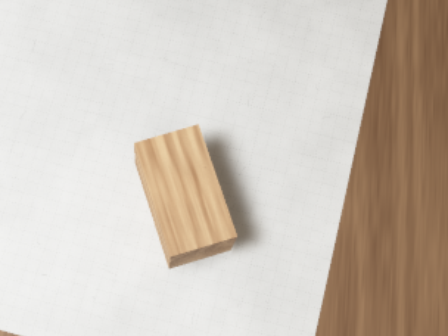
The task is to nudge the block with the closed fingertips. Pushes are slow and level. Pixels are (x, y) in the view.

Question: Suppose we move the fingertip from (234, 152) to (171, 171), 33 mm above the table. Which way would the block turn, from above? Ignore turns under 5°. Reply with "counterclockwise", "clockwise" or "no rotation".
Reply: counterclockwise

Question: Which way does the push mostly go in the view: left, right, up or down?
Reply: left
